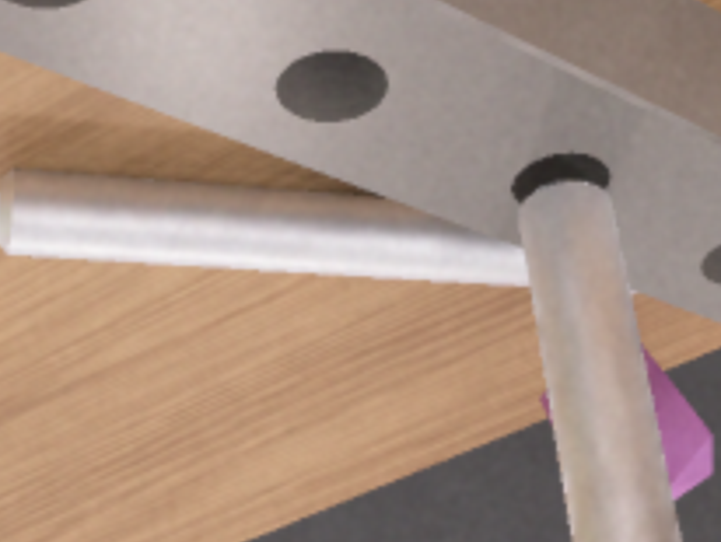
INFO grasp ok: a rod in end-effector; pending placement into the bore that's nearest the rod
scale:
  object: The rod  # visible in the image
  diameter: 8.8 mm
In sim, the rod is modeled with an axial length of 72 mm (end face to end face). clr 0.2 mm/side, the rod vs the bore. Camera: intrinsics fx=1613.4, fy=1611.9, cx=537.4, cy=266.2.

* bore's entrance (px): (561, 183)
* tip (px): (562, 198)
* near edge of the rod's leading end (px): (559, 180)
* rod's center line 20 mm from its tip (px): (597, 384)
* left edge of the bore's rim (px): (511, 192)
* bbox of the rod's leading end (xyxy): [530, 179, 594, 217]
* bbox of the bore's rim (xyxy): [511, 153, 610, 212]
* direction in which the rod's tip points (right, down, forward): [-0.14, -0.83, 0.54]
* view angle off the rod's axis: 55°
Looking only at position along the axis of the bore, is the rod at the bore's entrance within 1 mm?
yes
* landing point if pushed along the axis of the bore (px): (562, 197)
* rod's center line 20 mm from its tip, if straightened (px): (597, 384)
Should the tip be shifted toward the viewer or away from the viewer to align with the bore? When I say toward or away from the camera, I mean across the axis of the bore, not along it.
toward
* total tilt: 0°
